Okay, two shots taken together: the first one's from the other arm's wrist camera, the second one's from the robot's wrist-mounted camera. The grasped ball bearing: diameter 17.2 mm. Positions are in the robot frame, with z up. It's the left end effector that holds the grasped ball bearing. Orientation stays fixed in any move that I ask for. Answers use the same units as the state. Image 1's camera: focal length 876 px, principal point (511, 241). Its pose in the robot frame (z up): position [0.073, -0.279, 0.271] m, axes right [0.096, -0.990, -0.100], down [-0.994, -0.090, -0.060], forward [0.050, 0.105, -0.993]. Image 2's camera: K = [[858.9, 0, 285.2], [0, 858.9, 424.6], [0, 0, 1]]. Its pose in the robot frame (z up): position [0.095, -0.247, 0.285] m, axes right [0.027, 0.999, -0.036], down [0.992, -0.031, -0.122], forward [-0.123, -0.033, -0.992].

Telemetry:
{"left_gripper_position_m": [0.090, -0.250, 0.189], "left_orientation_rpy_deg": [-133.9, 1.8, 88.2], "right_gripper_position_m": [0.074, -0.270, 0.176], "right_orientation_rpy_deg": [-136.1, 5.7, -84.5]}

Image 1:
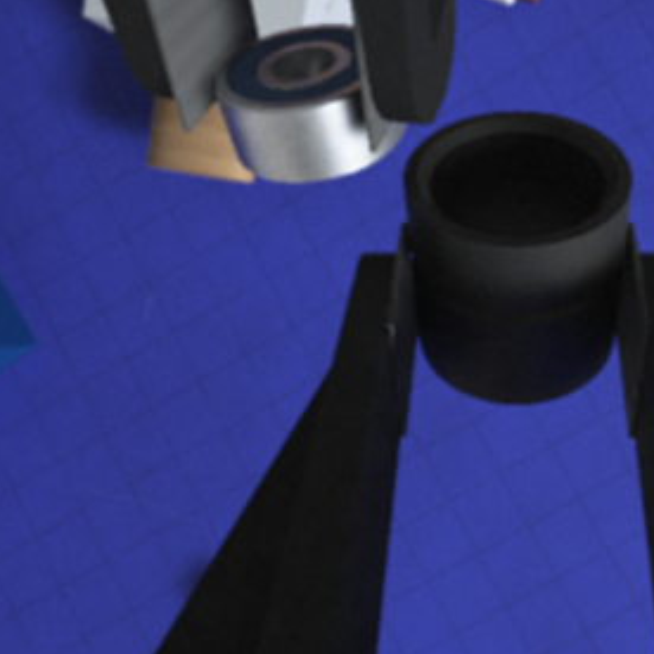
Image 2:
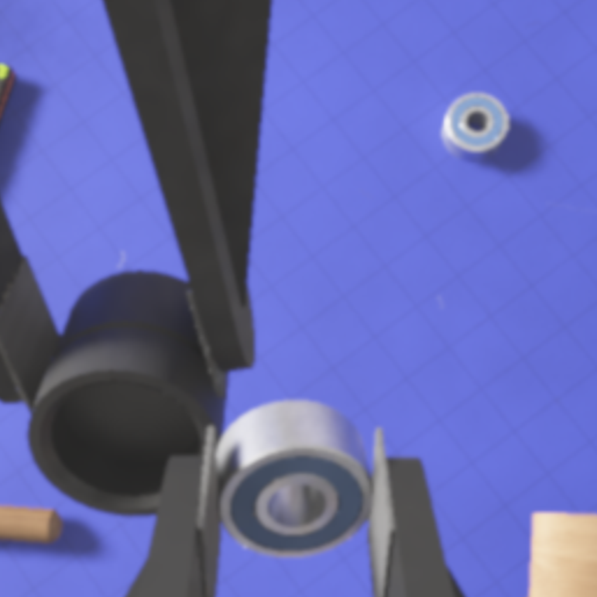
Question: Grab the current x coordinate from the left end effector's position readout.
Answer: 0.090
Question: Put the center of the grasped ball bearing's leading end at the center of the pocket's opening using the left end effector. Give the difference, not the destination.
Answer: [-0.002, -0.020, -0.003]
